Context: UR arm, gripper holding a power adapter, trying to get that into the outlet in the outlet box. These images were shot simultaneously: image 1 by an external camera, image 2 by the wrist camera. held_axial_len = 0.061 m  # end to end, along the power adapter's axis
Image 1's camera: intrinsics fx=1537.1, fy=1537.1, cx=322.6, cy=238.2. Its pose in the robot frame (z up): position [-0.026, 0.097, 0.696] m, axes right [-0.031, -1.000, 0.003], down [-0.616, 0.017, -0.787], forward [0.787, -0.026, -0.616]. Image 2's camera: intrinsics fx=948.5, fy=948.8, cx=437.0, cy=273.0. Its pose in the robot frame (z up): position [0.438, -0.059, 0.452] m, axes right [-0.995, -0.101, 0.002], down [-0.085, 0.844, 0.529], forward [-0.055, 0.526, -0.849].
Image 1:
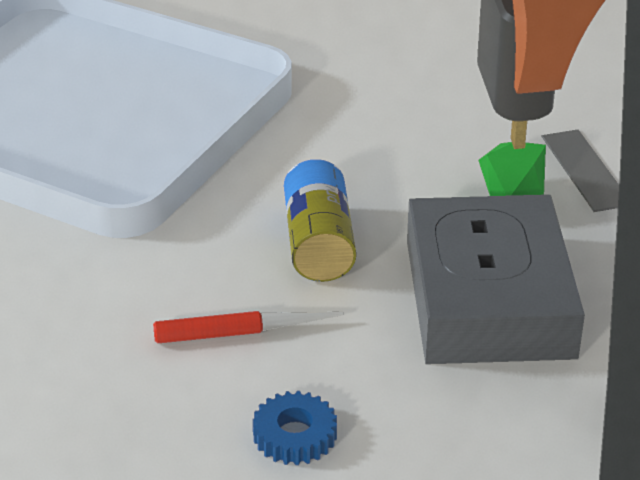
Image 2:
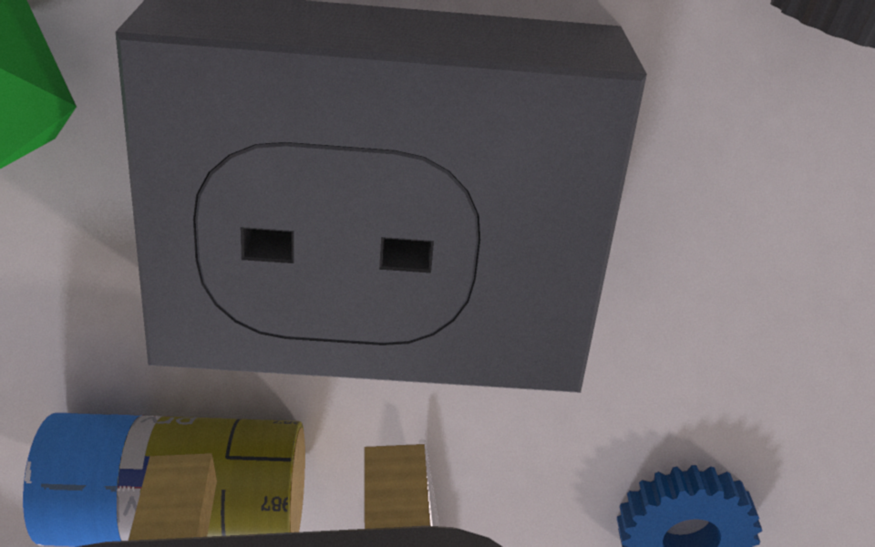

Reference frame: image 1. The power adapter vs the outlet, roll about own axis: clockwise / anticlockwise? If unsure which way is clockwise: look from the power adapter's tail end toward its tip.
Anticlockwise

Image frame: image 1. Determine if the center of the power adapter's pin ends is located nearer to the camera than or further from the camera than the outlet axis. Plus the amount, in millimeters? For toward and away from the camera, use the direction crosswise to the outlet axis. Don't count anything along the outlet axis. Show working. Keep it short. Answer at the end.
Image 1: tip at (510, 125), outlet at (482, 243)
Image 2: tip at (290, 460), outlet at (337, 250)
Let g be the gap along the axis, d the offset away from image 1's camera, and s the offset to the right in image 1
s ≈ 6.7 mm
In image 1 it looks 44.4 mm out along the axis: 0.79 g + 0.62 d = 44.4
In image 2 it looks -1.1 mm across the axis (right is positive): -1.0 d + 0.07 s = -1.1
Solving: g = 55.0 mm, d = 1.6 mm
Answer: Further, 1.6 mm

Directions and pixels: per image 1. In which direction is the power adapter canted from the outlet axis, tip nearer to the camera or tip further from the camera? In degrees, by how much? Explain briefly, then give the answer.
If it were straight, the power adapter would be seen about 56° from end-on
It's seen about 53° from end-on
Its tail end leans 56 - 53 = 3° nearer to the camera, so its tip points further from the camera
Answer: Further, 3 degrees

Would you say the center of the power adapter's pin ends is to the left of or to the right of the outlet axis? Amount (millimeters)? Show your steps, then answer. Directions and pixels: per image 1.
Tip at (510, 125), outlet at (482, 243)
Gap along the axis ≈ 55.1 mm
Pushed straight in, it lands at (500, 242)
Its miss has a component of 17.0 px to the right
Scale that way ≈ 2.56 px/mm
Offset = 17.0 / 2.56 = 6.6 mm
Answer: Right, 6.6 mm
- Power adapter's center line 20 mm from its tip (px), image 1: (514, 82)
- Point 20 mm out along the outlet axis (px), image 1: (486, 202)
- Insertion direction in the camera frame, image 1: [0.00, 0.79, 0.62]
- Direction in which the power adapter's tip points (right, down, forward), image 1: [0.02, 0.74, 0.67]
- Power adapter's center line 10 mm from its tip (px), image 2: (283, 534)
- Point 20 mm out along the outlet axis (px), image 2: (324, 322)
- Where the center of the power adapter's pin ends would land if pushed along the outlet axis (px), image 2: (336, 212)

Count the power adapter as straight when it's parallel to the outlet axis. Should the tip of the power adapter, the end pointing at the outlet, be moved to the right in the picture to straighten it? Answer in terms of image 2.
Yes

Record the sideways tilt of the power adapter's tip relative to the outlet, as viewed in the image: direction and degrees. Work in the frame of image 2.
Left, 4°

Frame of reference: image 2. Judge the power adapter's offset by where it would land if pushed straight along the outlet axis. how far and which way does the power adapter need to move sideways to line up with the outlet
1.1 mm right

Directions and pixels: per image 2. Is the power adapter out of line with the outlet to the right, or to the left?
left

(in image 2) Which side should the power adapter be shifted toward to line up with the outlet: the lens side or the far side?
the far side

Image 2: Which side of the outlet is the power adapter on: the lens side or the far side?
the lens side
